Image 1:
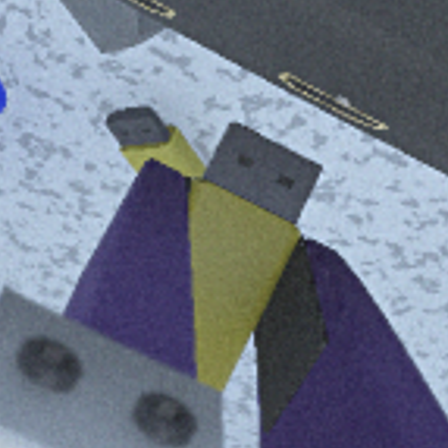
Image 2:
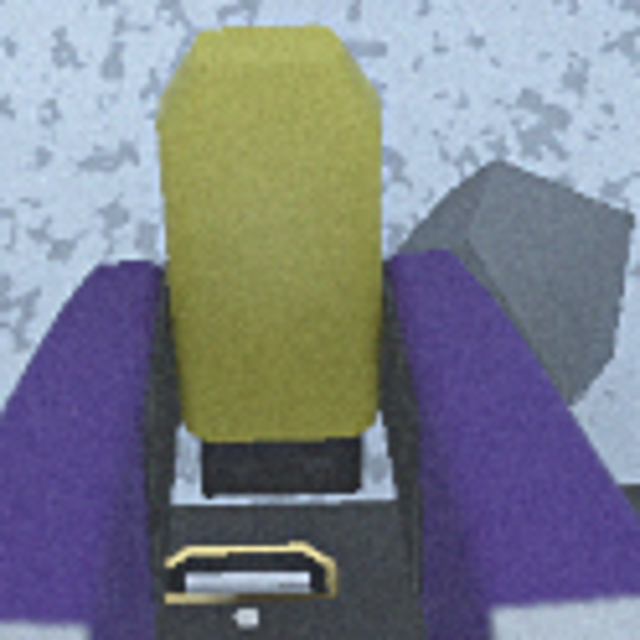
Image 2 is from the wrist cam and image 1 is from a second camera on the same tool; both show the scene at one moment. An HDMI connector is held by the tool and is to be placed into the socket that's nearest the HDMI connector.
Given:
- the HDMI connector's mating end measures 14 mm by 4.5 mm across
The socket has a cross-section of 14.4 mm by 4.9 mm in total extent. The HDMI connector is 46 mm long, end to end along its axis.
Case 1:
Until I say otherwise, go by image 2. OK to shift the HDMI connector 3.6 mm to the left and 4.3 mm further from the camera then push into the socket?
No. That move goes the wrong way. Shift the HDMI connector 3.6 mm to the left and 4.3 mm nearer to the camera. Then push it straight in.
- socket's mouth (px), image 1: [331, 102]
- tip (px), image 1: [275, 143]
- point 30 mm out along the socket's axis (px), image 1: [233, 303]
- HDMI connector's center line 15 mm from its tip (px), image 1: [227, 242]
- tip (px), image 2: [283, 478]
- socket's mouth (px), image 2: [247, 573]
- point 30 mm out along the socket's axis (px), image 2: [231, 334]
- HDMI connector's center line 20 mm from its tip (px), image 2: [276, 314]
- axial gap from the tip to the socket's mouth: 7.9 mm
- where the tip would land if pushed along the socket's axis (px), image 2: [285, 535]
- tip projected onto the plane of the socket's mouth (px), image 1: [300, 92]

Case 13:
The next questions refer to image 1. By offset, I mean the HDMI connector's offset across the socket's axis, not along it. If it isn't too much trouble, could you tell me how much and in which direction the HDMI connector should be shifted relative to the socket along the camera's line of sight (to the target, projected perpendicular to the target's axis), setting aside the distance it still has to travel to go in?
3.5 mm toward the camera

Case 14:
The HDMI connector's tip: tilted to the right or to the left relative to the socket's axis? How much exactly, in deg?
0.0°

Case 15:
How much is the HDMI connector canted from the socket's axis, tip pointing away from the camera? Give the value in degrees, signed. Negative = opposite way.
0.0

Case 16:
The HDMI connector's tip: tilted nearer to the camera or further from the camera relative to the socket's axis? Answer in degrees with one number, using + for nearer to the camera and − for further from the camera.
0.0
